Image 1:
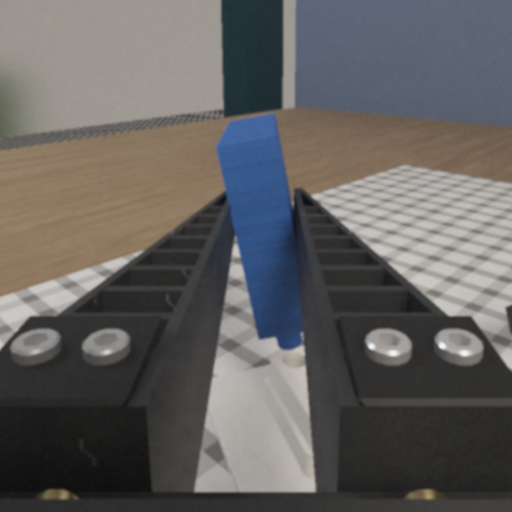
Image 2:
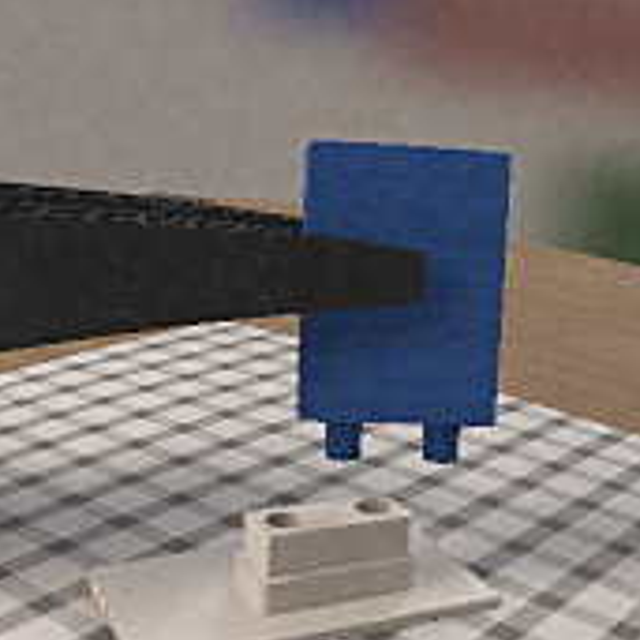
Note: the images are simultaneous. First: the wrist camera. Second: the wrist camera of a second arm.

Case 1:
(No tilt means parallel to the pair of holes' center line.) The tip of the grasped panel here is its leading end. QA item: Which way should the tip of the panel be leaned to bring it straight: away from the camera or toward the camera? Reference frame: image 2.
The tip should be leaned 10.5° away from the camera.
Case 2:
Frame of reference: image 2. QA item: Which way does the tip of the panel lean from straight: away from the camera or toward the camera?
The tip leans 10.5° toward the camera.
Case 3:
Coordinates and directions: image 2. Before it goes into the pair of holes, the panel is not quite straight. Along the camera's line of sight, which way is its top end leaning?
Away from the camera
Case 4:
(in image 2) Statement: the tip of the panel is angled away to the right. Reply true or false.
true
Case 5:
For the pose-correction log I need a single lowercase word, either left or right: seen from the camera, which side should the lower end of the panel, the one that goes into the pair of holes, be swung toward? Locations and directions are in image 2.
left
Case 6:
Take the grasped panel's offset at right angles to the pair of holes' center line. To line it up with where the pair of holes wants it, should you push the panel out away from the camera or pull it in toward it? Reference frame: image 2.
Pull in
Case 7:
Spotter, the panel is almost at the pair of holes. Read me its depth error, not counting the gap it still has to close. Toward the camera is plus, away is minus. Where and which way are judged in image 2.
-7.9 mm
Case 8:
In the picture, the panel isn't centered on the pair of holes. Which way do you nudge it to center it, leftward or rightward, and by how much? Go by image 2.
Leftward, 13.4 mm
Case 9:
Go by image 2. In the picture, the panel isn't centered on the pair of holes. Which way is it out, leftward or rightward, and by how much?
Rightward, 13.4 mm
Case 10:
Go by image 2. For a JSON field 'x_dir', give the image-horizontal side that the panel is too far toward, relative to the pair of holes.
right
